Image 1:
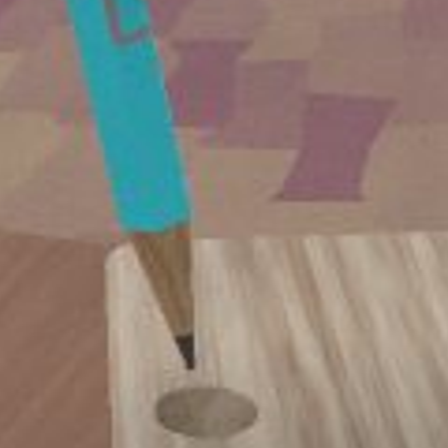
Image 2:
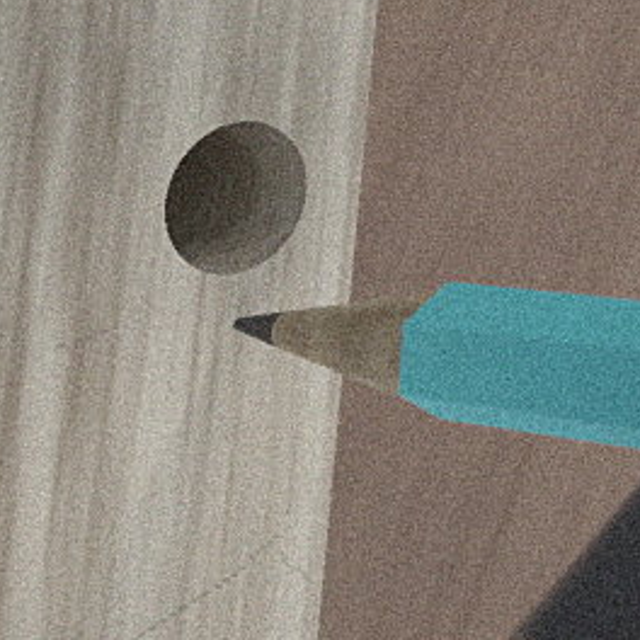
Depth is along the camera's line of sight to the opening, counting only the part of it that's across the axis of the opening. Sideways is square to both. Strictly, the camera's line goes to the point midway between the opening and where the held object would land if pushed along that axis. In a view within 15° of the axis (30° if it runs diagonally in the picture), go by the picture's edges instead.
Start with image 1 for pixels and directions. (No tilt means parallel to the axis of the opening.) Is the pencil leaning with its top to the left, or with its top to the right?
Top to the left
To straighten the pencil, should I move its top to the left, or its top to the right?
Top to the right
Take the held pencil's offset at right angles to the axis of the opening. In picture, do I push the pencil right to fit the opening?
Yes
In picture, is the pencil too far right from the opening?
No
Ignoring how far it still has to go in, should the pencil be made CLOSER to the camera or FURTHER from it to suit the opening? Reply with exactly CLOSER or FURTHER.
CLOSER
